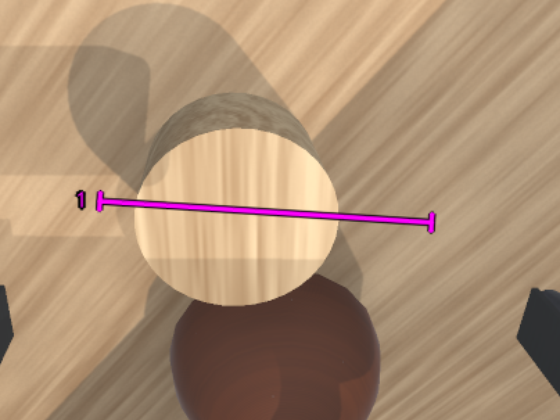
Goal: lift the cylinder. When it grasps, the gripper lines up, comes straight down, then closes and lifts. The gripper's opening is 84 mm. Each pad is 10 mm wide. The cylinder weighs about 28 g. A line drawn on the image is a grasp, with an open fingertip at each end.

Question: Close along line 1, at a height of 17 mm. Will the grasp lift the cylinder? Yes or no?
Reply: Yes
